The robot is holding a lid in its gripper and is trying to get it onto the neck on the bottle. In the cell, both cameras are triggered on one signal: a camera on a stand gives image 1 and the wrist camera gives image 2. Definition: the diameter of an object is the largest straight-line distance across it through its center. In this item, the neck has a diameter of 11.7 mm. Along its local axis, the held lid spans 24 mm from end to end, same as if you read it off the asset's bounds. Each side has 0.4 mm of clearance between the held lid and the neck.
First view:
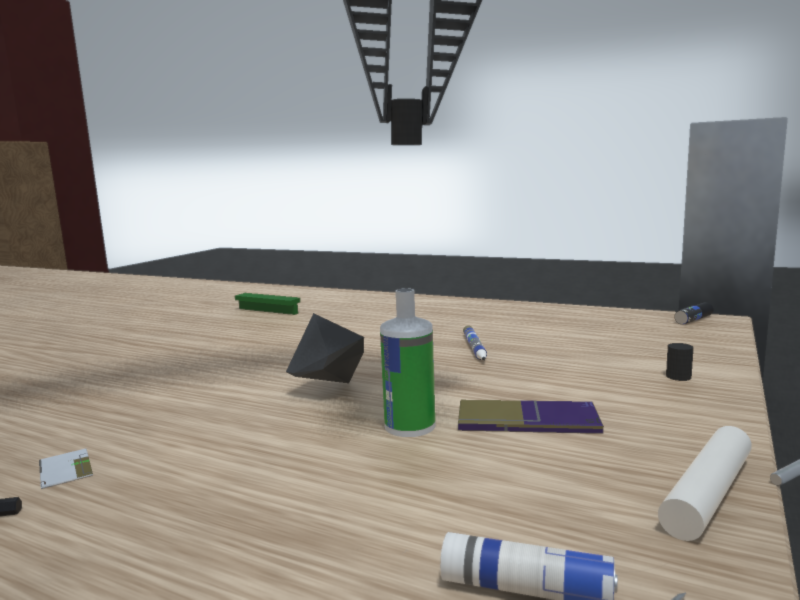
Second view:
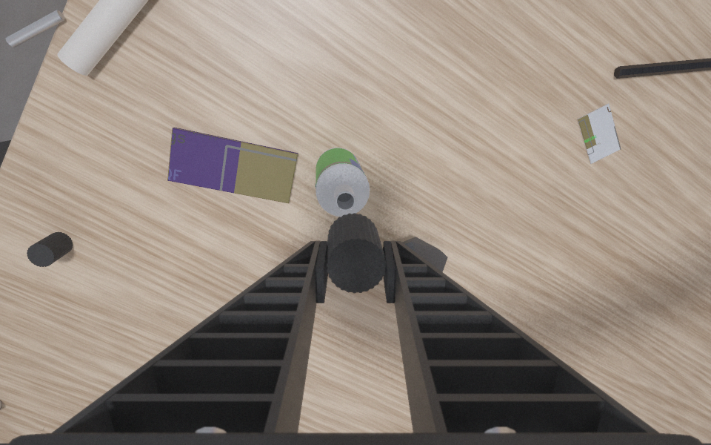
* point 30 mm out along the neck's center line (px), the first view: [403, 241]
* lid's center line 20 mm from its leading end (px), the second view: [355, 260]
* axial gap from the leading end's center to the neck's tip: 86.4 mm
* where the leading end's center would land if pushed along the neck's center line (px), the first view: [411, 293]
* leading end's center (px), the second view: [353, 237]
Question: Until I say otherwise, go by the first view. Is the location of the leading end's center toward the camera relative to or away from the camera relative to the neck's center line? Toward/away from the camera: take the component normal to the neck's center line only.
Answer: toward
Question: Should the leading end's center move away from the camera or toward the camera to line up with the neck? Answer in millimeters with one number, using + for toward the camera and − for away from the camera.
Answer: -11.0
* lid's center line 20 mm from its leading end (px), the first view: [406, 108]
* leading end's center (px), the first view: [406, 145]
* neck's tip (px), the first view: [404, 290]
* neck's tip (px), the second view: [345, 201]
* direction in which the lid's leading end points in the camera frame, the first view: [0.00, 0.98, 0.21]
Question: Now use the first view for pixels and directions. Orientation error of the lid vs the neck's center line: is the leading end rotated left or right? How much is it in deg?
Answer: left, 2 degrees
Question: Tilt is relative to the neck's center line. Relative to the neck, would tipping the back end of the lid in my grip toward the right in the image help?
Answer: No
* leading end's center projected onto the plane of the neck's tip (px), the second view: [339, 181]
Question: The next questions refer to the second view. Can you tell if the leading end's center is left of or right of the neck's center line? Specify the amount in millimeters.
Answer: left, 3.0 mm
